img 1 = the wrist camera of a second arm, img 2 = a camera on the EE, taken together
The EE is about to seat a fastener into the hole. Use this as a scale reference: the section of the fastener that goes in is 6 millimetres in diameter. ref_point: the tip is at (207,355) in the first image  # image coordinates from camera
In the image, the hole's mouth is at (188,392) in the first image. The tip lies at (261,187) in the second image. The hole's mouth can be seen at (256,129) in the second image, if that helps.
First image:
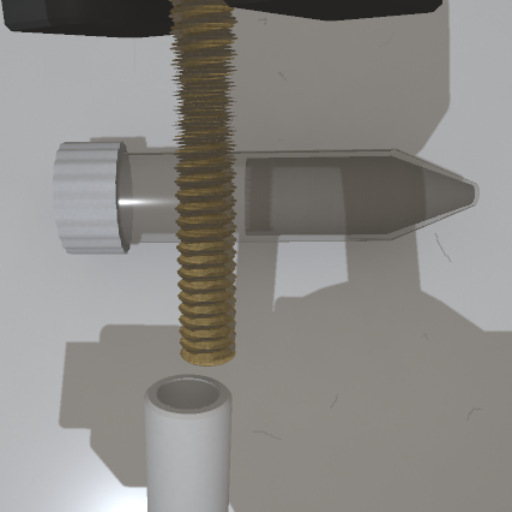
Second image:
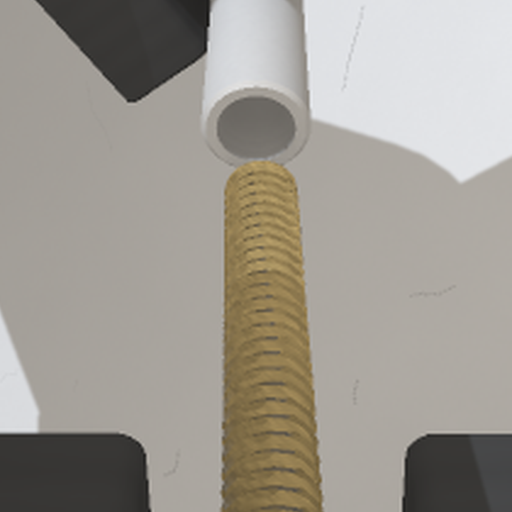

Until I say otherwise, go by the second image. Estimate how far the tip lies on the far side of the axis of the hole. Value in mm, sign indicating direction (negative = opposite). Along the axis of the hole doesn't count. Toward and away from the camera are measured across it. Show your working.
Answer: The second image: tip at (261,187), hole at (256,129)
The first image: tip at (207,355), hole at (188,392)
Let g be the gap along the axis, d the offset away from the second image's camera, and s the offset to the right in the second image
s ≈ 0.4 mm
In the second image it looks 4.7 mm out along the axis: 0.58 g + 0.81 d = 4.7
In the first image it looks 3.9 mm out along the axis: 0.87 g + 0.38 d + 0.3 s = 3.9
Solving: g = 2.6 mm, d = 3.9 mm
=> 3.9

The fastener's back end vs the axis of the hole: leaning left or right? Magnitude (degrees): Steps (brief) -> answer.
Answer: Tip at (261,187)
20 mm back along its center line: (267,378)
If it were straight, that would be at (260,381)
The difference has a component of 7.0 px right
At about 15.38 px/mm, that's 7.0 / 15.38 = 0.5 mm
Its back end leans asin(0.5 / 20) = 1° that way, so its tip points left
=> 1° right

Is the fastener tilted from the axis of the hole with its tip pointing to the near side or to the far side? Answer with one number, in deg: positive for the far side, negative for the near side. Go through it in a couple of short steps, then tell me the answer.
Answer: If it were straight, the fastener would be seen about 38° from end-on
It's seen about 38° from end-on
Its back end leans 38 - 38 = 0°
=> 0
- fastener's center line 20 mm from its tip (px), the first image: (205,157)
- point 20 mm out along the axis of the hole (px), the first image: (188,192)
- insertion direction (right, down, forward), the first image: [0.00, 0.93, 0.36]
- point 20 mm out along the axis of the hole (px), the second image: (254,307)
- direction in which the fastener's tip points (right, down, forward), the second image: [0.00, -0.48, 0.88]
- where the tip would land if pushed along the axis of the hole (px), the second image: (261,167)
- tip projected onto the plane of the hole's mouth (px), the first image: (207,377)
